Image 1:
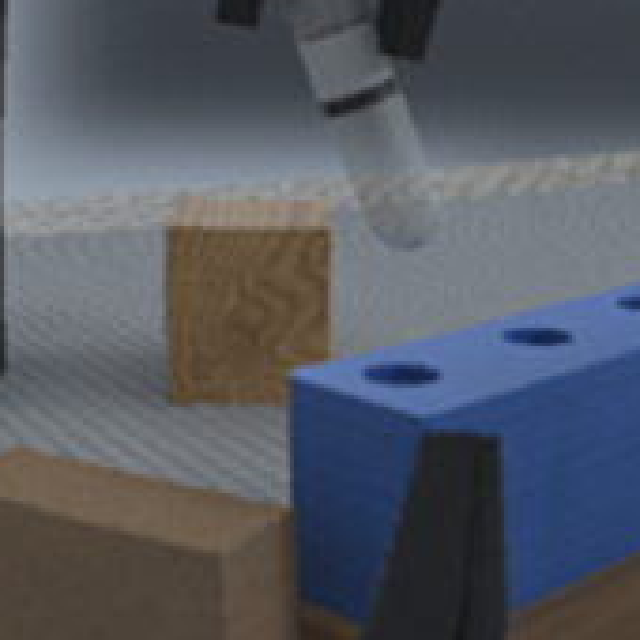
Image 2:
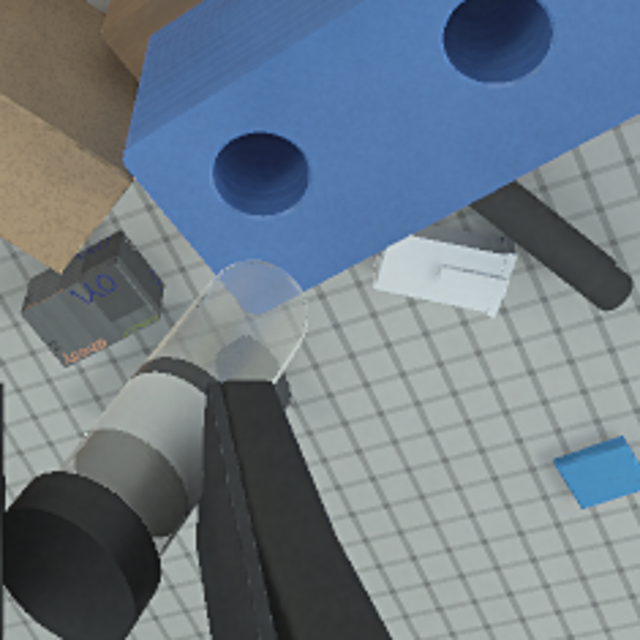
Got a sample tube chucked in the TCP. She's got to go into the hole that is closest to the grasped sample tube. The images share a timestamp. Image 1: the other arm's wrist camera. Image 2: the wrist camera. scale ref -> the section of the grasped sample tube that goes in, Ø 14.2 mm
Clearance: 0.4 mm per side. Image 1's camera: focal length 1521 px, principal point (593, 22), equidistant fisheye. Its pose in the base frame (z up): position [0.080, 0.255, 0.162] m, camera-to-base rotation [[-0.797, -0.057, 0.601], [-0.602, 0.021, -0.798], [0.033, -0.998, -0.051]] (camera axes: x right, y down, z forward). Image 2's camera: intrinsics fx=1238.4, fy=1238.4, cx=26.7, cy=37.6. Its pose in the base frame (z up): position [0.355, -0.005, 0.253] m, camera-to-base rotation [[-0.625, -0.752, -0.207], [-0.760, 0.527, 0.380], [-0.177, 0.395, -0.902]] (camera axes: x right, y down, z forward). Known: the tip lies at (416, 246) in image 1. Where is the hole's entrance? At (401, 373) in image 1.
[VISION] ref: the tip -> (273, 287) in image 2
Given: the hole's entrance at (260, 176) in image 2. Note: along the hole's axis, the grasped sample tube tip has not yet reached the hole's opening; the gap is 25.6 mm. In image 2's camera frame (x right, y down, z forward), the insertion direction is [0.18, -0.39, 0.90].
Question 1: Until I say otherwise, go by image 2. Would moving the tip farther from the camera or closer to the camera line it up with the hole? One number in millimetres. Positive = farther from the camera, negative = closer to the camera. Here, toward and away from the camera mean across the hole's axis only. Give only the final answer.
-3.1
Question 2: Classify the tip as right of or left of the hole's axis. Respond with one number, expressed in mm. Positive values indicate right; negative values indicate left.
1.9
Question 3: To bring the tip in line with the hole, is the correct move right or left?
Left
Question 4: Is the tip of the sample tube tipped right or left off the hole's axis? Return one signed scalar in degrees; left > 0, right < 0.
-22
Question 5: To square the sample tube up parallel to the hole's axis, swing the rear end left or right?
Right
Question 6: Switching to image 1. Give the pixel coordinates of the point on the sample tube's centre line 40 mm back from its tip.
(340, 45)
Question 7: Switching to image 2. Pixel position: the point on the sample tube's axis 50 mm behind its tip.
(100, 524)
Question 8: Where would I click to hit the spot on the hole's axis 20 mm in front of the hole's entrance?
(259, 245)
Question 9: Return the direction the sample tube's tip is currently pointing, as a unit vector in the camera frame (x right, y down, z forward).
[0.53, -0.36, 0.77]
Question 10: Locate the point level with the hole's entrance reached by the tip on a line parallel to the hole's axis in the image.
(273, 193)
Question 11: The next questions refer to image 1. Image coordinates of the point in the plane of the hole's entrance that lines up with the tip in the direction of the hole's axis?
(414, 378)
